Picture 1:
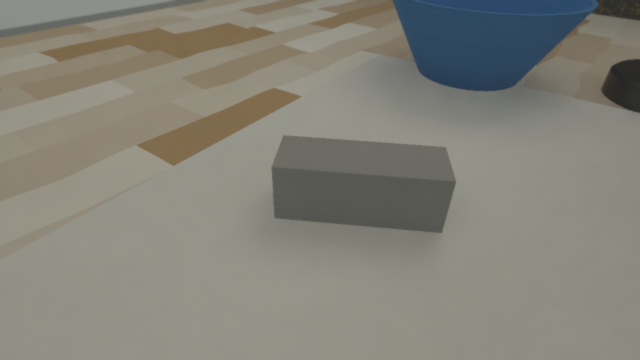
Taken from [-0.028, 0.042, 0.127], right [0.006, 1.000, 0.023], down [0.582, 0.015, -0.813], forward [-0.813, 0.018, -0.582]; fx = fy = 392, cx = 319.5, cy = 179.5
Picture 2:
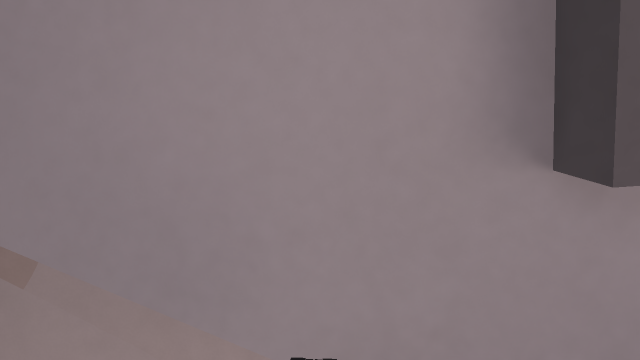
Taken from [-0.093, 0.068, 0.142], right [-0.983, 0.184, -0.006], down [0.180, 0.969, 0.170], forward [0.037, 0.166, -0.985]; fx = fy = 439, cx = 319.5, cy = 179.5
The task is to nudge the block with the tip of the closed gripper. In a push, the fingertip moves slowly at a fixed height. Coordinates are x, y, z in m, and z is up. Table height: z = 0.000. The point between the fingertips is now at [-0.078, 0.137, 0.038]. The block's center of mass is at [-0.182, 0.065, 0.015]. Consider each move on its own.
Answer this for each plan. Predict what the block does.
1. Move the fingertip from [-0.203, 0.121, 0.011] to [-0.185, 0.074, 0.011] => It slides, and turns clockwise by about 20° (seen from above).
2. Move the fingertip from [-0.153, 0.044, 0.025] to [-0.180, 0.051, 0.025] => It slides, and turns clockwise by about 20° (seen from above).
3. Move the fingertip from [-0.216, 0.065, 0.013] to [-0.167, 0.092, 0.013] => It slides, and turns clockwise by about 35° (seen from above).
